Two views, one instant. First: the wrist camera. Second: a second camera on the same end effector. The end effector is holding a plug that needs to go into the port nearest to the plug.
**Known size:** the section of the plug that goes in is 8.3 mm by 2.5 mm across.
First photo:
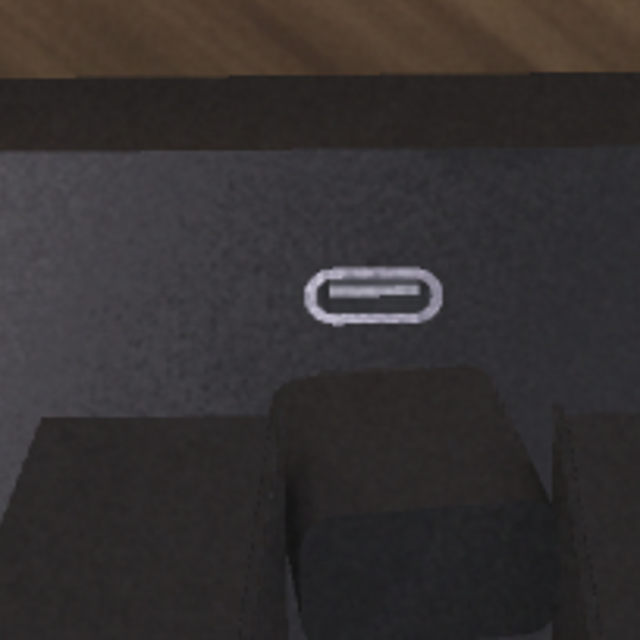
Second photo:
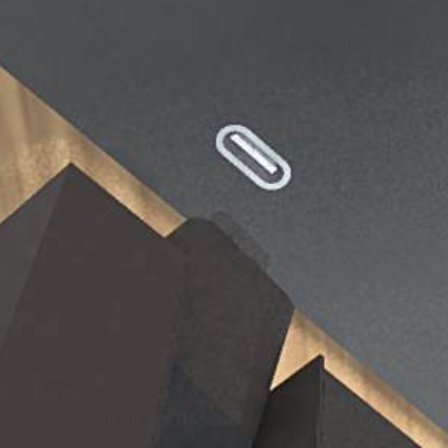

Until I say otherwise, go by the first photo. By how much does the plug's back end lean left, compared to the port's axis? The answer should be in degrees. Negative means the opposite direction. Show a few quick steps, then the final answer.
Tip at (369, 383)
20 mm back along its center line: (414, 521)
If it were straight, that would be at (362, 553)
The difference has a component of 50.0 px right
At about 17.44 px/mm, that's 50.0 / 17.44 = 2.9 mm
Its back end leans asin(2.9 / 20) = 8° that way, so its tip points left
Answer: -8
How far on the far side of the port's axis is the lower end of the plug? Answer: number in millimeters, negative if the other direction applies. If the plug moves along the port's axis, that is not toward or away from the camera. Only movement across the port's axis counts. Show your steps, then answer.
The first photo: tip at (369, 383), port at (373, 295)
The second photo: tip at (241, 239), port at (253, 157)
Let g be the gap along the axis, d the offset away from the first photo's camera, and s the offset to the right in the first photo
s ≈ -0.1 mm
In the first photo it looks 5.8 mm out along the axis: 0.44 g + 0.9 d = 5.8
In the second photo it looks 8.5 mm out along the axis: 0.52 g - 0.62 d - 0.59 s = 8.5
Solving: g = 15.1 mm, d = -0.9 mm
Answer: -0.9
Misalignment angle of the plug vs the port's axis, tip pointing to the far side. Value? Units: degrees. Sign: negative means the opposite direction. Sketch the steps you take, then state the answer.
Tip at (369, 383)
20 mm back along its center line: (414, 521)
If it were straight, that would be at (362, 553)
The difference has a component of 30.7 px to the near side
At about 15.52 px/mm, that's 30.7 / 15.52 = 2.0 mm
Its back end leans asin(2.0 / 20) = 6° that way, so its tip points to the far side
Answer: +6
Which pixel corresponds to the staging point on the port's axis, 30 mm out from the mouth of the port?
(365, 518)
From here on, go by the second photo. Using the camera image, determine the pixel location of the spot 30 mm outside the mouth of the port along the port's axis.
(238, 328)
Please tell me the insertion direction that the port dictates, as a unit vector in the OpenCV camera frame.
[-0.03, -0.40, 0.92]
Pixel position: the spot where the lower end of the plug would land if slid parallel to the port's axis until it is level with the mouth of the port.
(248, 162)
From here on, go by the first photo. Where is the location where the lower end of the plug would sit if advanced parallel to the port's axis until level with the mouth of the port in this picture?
(373, 284)
